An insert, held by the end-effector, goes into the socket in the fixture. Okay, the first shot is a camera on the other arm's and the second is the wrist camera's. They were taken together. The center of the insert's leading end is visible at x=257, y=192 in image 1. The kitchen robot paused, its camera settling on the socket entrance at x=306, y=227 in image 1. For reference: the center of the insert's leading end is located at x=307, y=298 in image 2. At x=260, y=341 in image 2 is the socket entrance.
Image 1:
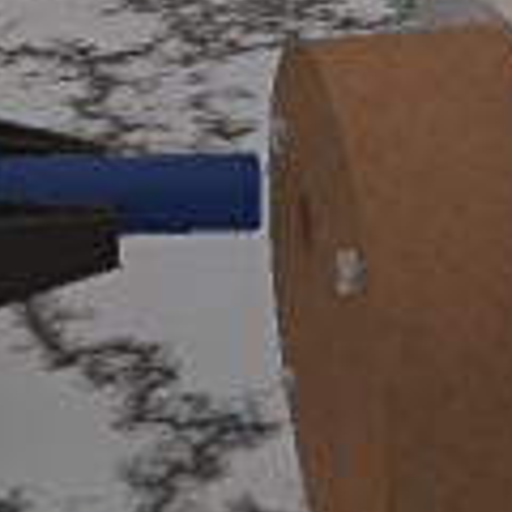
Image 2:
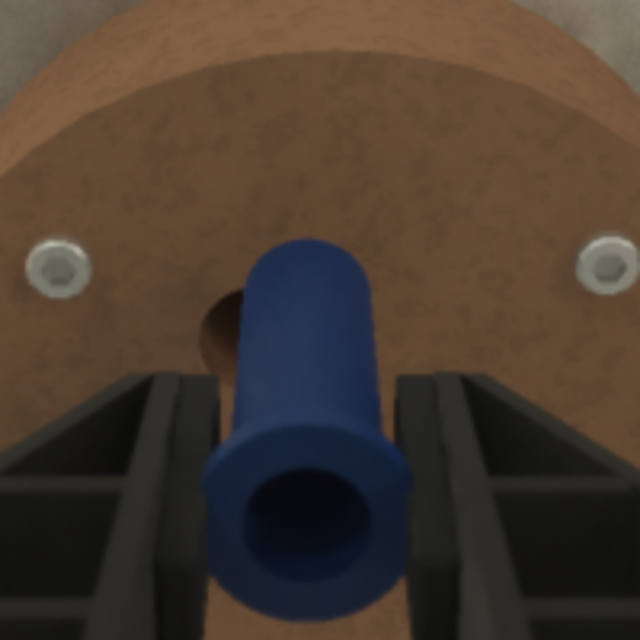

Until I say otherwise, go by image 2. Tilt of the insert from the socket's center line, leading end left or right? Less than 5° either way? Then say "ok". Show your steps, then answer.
Leading end at x=307, y=298
30 mm back along its center line: x=307, y=505
If it were straight, that would be at x=315, y=538
The difference has a component of 8.6 px left
At about 17.9 px/mm, that's 8.6 / 17.9 = 0.5 mm
Its back end leans asin(0.5 / 30) = 1° that way, so its leading end points right
So: ok
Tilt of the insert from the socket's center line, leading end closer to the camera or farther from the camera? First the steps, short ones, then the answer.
Leading end at x=307, y=298
30 mm back along its center line: x=307, y=505
If it were straight, that would be at x=315, y=538
The difference has a component of 32.5 px closer to the camera
At about 15.01 px/mm, that's 32.5 / 15.01 = 2.2 mm
Its back end leans asin(2.2 / 30) = 4° that way, so its leading end points farther from the camera
So: farther
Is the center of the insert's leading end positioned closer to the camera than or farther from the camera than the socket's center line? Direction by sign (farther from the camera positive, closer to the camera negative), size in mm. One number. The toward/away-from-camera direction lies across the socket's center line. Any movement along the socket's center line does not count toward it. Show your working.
Image 2: leading end at x=307, y=298, socket at x=260, y=341
Image 1: leading end at x=257, y=192, socket at x=306, y=227
Let g be the gap along the axis, d the offset away from image 2's camera, and s the offset to the right in image 2
s ≈ 3.5 mm
In image 2 it looks -3.1 mm out along the axis: 0.47 g + 0.88 d - 0.02 s = -3.1
In image 1 it looks 5.4 mm out along the axis: 0.99 g + 0.07 d - 0.15 s = 5.4
Solving: g = 6.5 mm, d = -6.9 mm
So: -6.9
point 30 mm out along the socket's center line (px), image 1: x=65, y=254
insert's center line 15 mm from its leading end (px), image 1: x=130, y=195
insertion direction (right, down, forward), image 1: [0.98, -0.14, 0.14]
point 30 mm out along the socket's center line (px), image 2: x=257, y=572
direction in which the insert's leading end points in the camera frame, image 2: [0.00, -0.37, 0.93]
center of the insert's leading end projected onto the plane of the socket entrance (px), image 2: x=305, y=259
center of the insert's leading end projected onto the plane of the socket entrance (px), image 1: x=311, y=186
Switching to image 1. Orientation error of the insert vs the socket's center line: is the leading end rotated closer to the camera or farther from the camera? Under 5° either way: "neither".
neither
